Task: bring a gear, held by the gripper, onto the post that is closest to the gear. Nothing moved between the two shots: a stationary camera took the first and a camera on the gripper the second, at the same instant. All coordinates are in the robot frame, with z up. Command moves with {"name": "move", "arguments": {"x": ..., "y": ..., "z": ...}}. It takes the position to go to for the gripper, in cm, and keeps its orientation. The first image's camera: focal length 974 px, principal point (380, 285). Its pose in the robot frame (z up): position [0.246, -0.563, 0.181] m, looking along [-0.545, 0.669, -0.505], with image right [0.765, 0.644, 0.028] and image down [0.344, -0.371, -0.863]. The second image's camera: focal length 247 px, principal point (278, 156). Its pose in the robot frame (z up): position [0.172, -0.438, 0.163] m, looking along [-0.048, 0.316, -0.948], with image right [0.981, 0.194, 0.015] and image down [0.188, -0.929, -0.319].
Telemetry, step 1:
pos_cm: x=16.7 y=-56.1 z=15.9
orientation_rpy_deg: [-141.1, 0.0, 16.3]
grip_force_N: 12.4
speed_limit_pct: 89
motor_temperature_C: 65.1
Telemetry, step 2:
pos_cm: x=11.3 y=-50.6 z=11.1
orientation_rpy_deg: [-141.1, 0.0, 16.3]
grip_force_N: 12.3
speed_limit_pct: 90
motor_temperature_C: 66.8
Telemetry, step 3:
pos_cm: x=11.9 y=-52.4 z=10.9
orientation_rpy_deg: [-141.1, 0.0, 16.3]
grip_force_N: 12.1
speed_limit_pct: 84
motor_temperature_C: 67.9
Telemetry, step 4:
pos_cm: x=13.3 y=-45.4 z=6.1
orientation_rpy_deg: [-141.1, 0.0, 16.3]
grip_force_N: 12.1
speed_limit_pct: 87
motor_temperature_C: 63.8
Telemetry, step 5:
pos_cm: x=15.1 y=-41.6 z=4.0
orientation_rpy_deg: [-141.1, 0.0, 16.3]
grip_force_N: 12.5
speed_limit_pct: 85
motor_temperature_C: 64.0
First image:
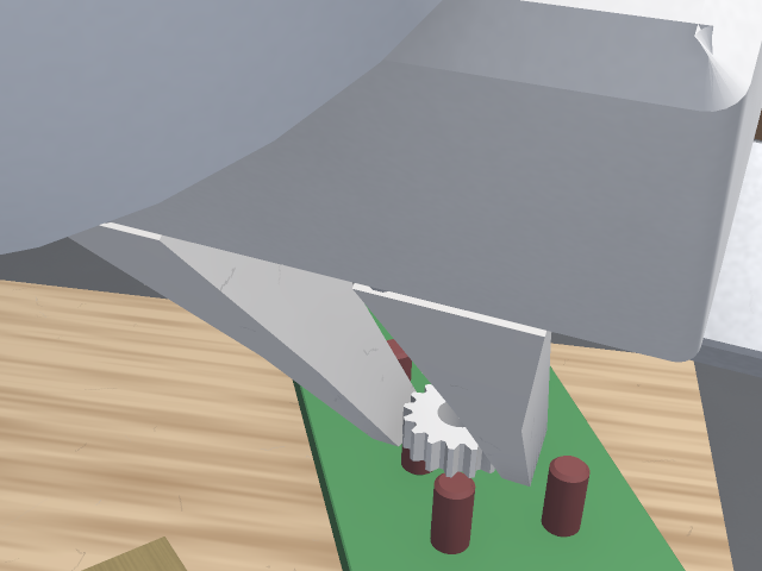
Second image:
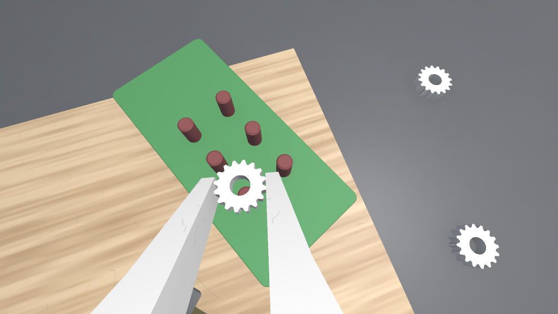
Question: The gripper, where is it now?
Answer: x=15.1 y=-41.6 z=4.0
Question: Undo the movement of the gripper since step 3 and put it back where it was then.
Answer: {"name": "move", "arguments": {"x": 11.9, "y": -52.4, "z": 10.9}}
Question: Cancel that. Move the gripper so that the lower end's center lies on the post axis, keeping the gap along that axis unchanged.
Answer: {"name": "move", "arguments": {"x": 15.2, "y": -41.7, "z": 4.0}}
